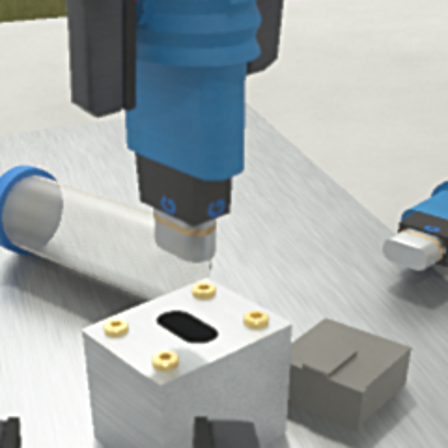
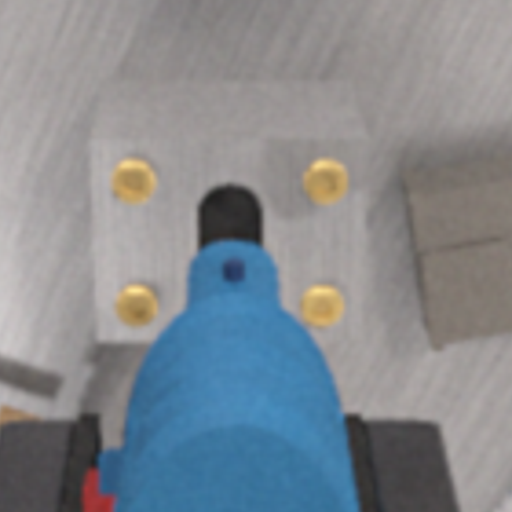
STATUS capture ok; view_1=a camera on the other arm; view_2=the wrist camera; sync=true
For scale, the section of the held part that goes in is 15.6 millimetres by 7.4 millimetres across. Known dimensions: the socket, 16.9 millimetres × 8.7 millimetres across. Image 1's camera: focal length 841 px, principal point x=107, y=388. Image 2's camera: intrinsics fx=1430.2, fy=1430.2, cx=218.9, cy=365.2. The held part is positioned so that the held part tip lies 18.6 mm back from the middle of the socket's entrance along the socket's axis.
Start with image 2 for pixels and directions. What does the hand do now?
It's lined up and straight, so guide it straight in.
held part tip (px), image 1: x=184, y=249
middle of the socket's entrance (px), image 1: x=186, y=326
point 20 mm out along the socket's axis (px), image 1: x=184, y=242
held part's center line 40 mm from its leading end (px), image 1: x=180, y=44
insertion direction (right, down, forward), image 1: [0.07, 0.82, 0.57]
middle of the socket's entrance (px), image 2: x=230, y=244
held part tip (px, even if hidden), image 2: x=231, y=298
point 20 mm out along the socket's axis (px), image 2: x=231, y=303
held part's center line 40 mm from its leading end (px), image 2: x=234, y=460
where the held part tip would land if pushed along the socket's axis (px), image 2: x=230, y=244
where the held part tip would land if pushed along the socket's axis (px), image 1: x=186, y=326

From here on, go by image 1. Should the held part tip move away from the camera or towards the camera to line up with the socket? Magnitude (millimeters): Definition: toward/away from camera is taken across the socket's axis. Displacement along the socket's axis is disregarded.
0.0 mm
